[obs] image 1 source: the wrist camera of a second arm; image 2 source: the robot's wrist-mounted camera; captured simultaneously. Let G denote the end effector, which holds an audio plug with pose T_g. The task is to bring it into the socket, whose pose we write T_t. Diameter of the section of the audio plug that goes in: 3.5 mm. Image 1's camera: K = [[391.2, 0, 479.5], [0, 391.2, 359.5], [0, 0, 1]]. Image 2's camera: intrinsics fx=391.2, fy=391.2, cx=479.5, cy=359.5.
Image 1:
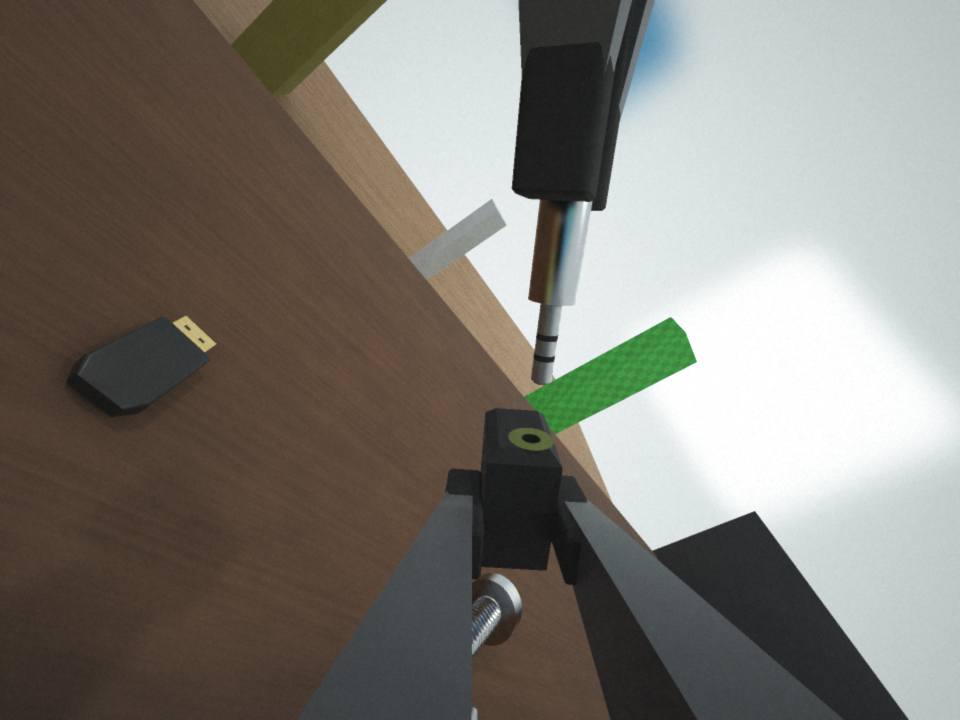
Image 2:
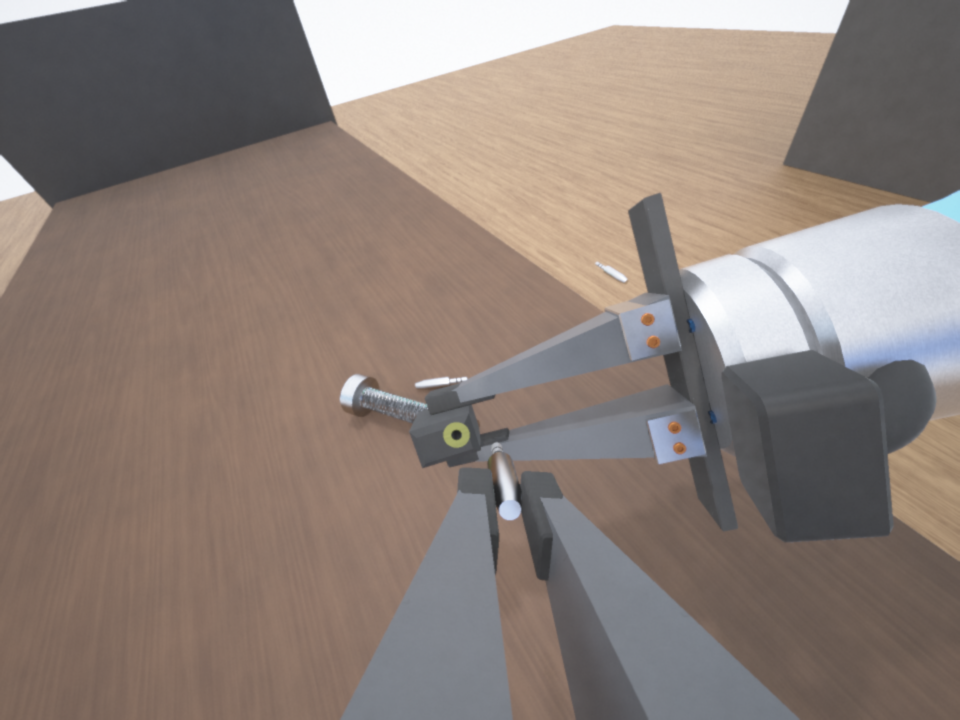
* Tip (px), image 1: (540, 382)
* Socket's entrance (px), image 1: (530, 438)
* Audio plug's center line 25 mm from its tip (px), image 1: (561, 228)
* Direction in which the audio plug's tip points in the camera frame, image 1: [-0.08, 0.94, 0.32]
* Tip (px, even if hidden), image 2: (496, 447)
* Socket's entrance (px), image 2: (456, 434)
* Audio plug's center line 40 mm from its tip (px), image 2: (510, 509)
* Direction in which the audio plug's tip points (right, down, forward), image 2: [-0.04, -0.14, 0.99]
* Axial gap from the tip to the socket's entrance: 0.0184 m
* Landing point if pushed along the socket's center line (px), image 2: (493, 429)
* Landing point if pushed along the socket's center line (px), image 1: (528, 475)
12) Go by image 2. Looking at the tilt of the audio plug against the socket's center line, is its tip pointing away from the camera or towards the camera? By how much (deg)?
Away, 1 degree
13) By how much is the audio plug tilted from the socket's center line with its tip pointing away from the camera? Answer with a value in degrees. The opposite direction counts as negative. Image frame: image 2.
1
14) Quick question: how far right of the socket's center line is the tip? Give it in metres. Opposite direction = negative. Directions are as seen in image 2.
0.0139
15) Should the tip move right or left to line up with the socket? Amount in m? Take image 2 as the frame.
Left, 0.0139 m
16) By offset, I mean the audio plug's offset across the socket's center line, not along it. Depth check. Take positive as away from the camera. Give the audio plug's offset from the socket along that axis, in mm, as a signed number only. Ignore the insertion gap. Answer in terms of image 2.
-1.7
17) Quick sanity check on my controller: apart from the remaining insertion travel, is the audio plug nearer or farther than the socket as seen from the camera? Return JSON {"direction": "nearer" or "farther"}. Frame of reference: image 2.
{"direction": "nearer"}
